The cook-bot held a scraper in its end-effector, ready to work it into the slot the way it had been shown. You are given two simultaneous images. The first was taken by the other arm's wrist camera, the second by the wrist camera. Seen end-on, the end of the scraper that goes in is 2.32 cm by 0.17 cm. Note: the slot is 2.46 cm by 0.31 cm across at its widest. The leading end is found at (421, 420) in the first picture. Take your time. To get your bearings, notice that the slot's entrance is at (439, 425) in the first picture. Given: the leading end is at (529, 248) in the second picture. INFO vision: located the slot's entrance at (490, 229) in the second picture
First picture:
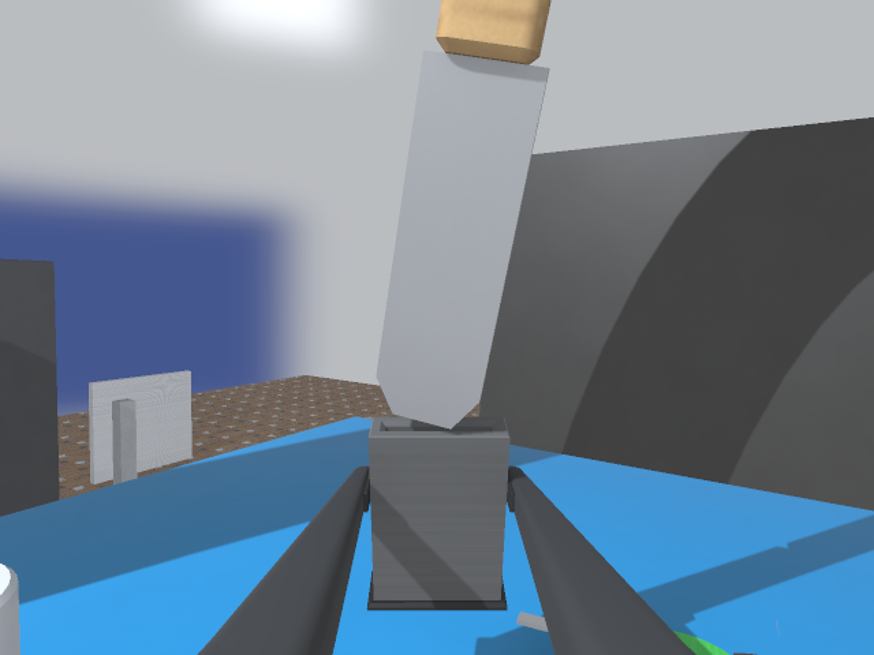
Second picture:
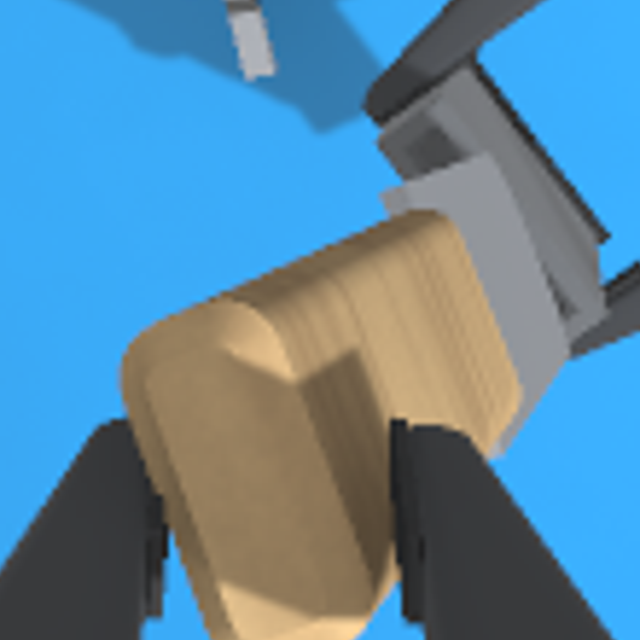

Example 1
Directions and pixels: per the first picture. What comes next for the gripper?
Tilt the scraper's rear end 9 deg to the left, pivoting on its leading end. Turn it 14 deg anticlockwise, as seen from its rear end. Move the scraper 3.8 mm to the right and 2.7 mm away from the viewer. Then guide it straight in.
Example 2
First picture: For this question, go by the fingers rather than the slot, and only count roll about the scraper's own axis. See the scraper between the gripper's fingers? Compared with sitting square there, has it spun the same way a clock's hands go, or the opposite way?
It has spun the opposite way to a clock's hands, by 23°.
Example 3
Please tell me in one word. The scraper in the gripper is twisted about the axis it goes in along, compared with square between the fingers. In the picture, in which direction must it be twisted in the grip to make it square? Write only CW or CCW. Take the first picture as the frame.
CW
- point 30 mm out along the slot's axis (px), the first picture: (440, 297)
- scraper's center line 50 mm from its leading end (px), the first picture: (462, 190)
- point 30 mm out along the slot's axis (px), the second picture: (486, 288)
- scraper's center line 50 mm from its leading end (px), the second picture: (475, 293)
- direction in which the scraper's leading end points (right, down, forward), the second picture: [0.22, 0.11, 0.97]
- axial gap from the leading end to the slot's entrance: 2.7 mm
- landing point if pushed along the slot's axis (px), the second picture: (529, 243)
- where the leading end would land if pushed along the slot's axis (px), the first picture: (421, 431)
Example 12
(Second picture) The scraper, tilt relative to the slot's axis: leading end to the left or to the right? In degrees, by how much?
right, 6 deg
